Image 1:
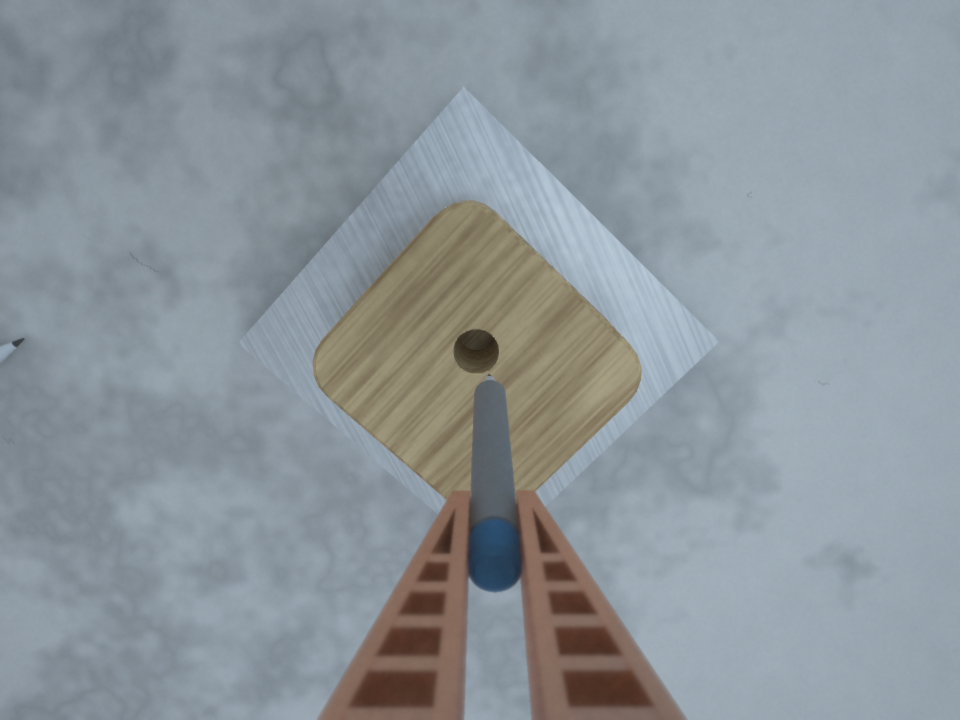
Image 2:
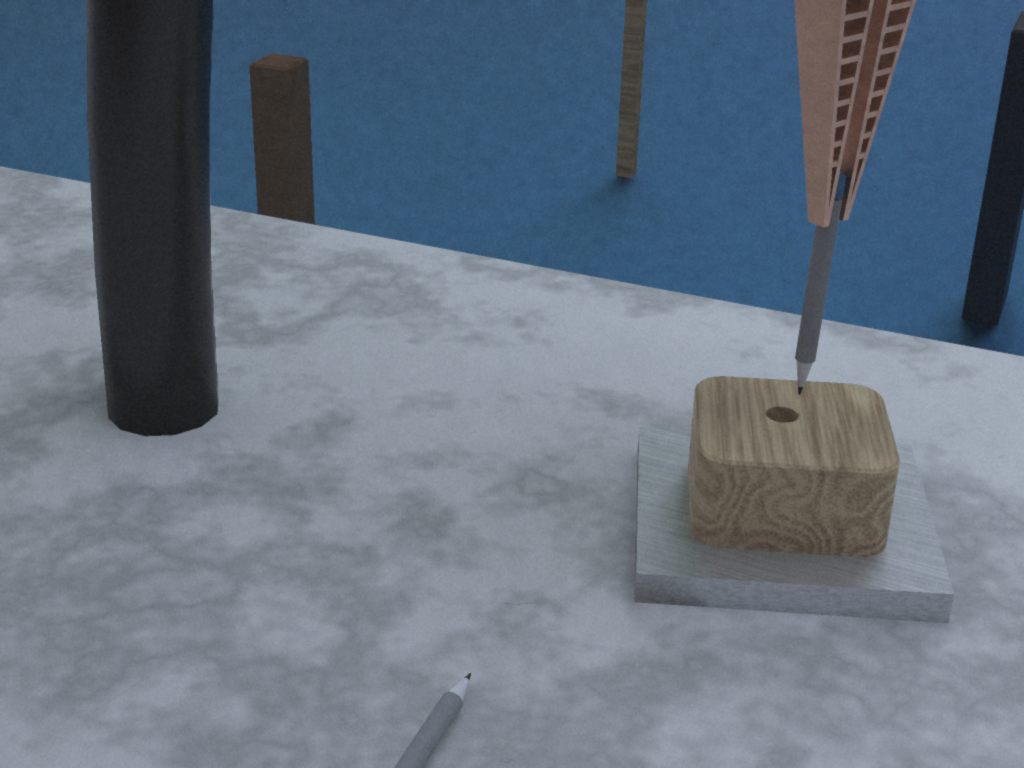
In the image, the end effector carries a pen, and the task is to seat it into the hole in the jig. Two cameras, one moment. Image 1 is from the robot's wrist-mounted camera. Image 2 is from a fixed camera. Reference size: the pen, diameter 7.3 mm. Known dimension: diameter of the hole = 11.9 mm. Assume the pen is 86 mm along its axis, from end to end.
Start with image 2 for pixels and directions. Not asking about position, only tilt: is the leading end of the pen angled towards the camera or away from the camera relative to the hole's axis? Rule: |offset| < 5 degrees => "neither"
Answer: neither
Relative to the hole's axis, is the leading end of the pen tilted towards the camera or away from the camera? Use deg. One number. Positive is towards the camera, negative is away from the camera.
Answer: -1
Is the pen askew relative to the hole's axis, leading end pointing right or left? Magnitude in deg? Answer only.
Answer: 2 degrees left
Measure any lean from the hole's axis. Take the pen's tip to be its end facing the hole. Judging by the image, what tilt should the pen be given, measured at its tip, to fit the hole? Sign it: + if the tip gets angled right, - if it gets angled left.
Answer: 2°
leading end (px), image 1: [489, 375]
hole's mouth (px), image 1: [476, 351]
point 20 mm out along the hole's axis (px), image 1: [475, 371]
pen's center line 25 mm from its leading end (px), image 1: [490, 410]
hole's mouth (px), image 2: [782, 414]
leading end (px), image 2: [799, 394]
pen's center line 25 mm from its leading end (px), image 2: [809, 333]
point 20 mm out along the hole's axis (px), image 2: [788, 365]
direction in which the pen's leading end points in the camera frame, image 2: [-0.05, 0.87, 0.50]
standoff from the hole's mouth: 9 mm
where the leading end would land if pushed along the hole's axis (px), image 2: [796, 415]
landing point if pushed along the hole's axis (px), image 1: [489, 366]
